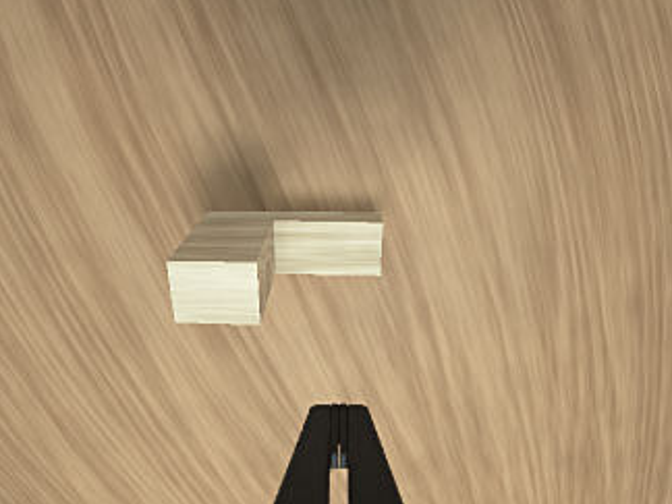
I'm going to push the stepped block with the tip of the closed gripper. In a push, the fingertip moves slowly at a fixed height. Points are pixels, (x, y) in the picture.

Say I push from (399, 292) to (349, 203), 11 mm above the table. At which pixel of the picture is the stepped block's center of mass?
(257, 255)

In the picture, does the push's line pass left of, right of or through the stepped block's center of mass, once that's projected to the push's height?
Right of it

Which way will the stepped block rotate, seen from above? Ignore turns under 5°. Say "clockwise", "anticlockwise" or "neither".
anticlockwise
